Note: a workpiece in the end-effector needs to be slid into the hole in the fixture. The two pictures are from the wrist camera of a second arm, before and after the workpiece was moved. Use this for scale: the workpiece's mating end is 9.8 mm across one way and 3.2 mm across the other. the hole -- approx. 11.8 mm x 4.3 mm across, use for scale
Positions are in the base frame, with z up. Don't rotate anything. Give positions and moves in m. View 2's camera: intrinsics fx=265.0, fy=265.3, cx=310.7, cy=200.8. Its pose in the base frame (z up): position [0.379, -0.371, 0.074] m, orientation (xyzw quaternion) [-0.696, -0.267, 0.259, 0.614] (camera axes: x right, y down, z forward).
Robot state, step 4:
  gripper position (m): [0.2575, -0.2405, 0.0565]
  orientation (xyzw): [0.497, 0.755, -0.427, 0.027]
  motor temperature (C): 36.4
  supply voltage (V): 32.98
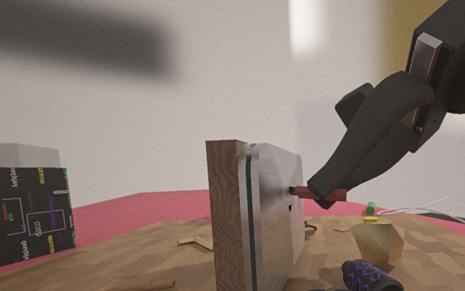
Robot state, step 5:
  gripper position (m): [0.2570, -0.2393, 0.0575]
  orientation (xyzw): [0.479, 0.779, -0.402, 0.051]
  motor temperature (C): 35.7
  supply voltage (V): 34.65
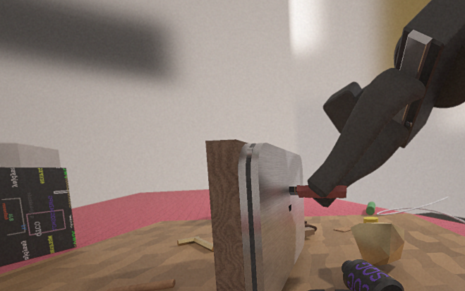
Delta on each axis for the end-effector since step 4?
[-0.0005, 0.0012, 0.0010]
